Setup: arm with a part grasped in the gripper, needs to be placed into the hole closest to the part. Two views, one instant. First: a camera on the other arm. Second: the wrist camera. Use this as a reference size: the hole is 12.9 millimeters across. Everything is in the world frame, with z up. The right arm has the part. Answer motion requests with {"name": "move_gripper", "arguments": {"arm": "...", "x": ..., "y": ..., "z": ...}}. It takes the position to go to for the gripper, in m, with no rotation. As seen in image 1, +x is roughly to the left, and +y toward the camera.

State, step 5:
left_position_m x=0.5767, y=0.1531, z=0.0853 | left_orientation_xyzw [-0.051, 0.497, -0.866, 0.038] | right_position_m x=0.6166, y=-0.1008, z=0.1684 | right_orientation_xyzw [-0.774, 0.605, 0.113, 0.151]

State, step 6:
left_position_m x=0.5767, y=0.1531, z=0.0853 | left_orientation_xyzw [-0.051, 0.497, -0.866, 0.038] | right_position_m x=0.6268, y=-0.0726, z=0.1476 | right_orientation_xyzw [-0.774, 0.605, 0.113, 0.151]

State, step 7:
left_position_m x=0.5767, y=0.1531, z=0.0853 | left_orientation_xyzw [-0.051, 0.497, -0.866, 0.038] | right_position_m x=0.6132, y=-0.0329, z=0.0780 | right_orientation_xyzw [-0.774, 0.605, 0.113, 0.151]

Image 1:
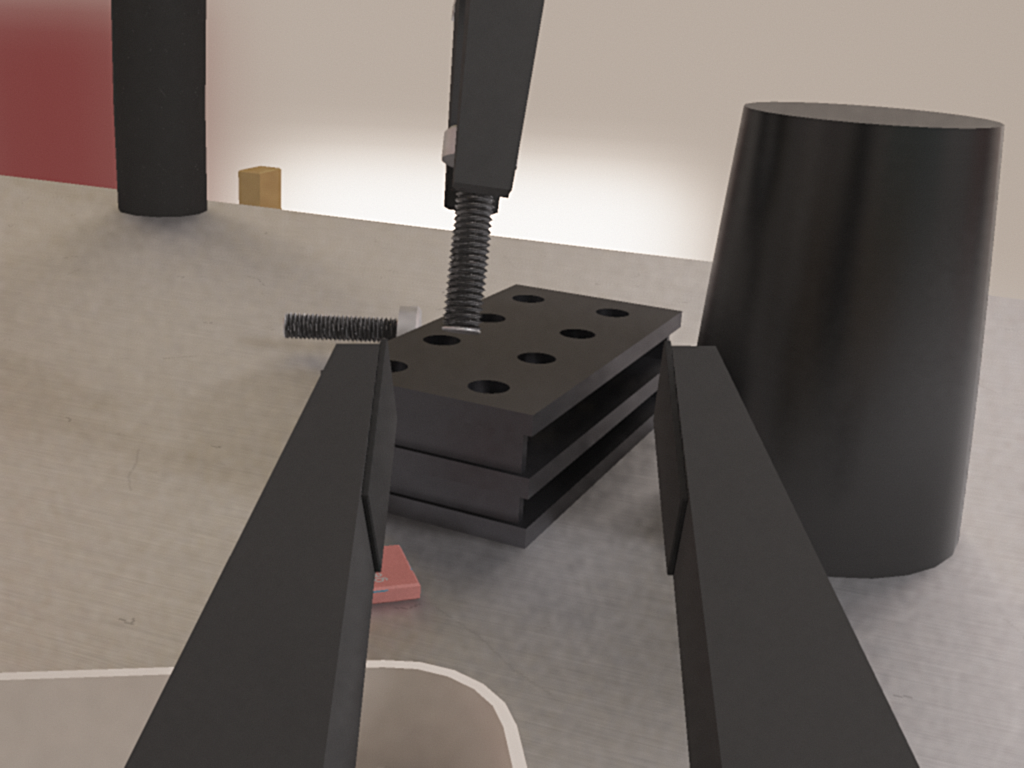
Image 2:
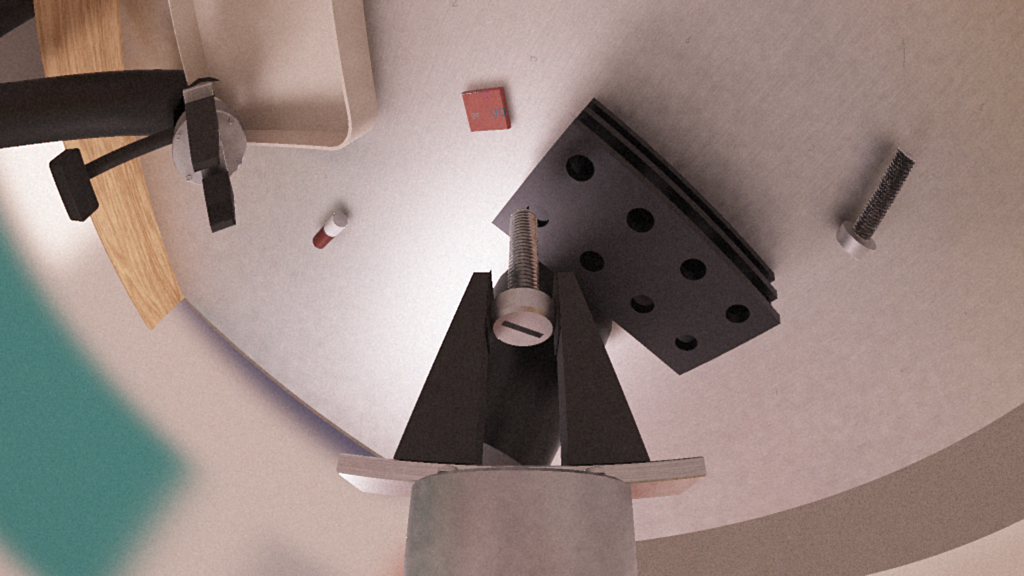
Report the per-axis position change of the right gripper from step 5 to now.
x=-0.0034, y=0.0679, z=-0.0904

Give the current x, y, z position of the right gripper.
x=0.6132, y=-0.0329, z=0.0780

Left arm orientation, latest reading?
[-0.051, 0.497, -0.866, 0.038]
